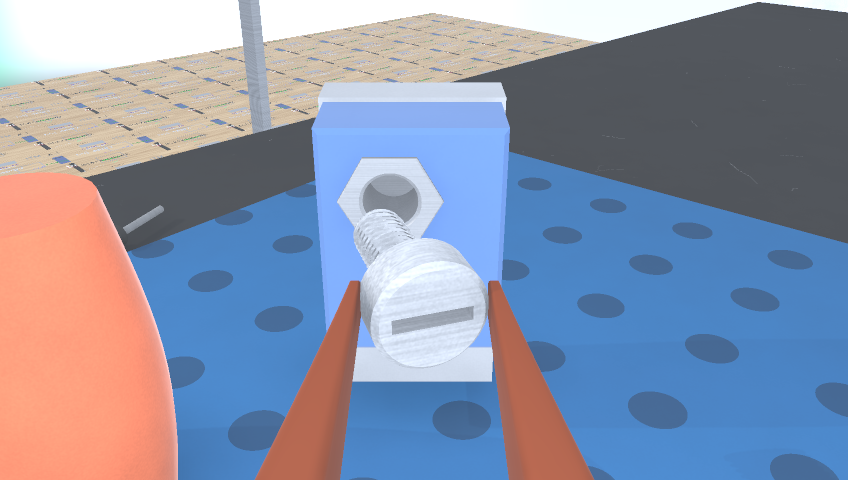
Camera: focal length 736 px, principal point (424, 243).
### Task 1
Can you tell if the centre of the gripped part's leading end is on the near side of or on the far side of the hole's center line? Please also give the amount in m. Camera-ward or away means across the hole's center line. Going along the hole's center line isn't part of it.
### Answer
0.004 m to the far side

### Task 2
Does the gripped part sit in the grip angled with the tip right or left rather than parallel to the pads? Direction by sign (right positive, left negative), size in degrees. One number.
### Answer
-18.7

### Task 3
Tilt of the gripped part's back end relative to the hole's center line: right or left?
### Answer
right

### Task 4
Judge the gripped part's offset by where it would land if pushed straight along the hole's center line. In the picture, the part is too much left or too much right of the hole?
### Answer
Too much left

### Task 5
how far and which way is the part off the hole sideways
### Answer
3 mm left
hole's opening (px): (390, 202)
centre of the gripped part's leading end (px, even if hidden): (378, 231)
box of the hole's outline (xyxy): [362, 176, 417, 227]
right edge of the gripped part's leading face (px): (401, 231)
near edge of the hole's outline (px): (393, 176)
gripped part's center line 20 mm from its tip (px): (397, 263)
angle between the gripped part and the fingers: 18.7 degrees
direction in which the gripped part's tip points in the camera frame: [-0.32, -0.44, 0.84]
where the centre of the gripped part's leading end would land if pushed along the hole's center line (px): (380, 214)
